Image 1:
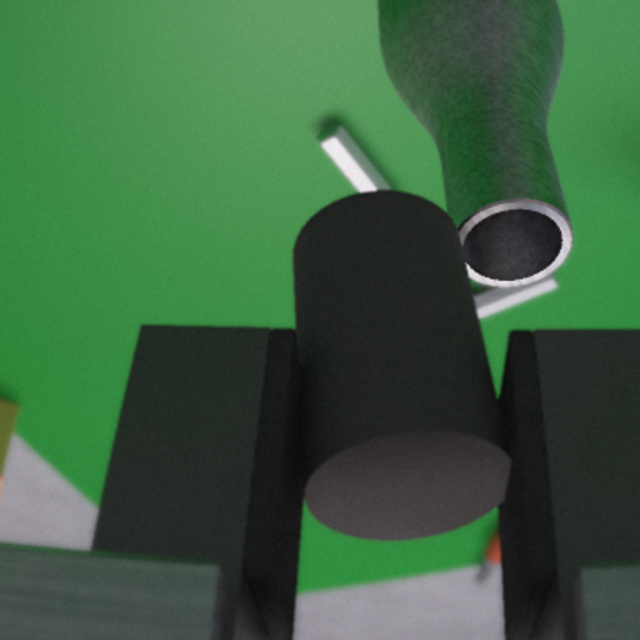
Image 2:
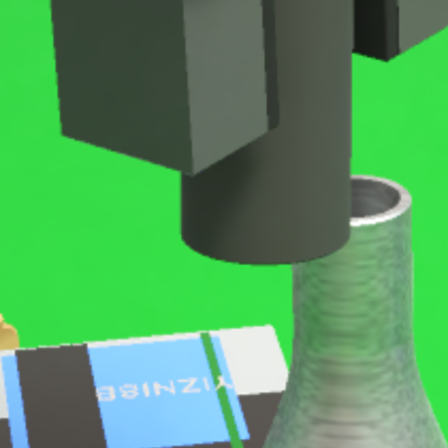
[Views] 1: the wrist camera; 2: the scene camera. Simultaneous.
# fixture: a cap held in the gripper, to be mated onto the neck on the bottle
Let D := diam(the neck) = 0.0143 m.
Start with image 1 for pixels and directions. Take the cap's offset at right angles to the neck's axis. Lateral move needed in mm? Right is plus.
16 mm

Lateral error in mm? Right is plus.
-16 mm

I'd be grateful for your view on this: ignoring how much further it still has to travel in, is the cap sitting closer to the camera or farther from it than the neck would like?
closer

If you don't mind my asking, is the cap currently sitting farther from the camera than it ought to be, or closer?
closer

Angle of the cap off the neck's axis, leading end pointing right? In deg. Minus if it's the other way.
-4

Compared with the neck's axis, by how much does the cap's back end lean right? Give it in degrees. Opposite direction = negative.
4
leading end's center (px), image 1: [376, 253]
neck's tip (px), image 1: [513, 246]
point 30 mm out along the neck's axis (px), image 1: [552, 471]
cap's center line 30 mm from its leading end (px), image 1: [408, 479]
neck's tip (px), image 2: [350, 197]
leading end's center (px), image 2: [265, 236]
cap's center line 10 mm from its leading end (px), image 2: [265, 151]
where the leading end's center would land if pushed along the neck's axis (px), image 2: [266, 243]
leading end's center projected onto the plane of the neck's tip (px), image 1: [376, 247]
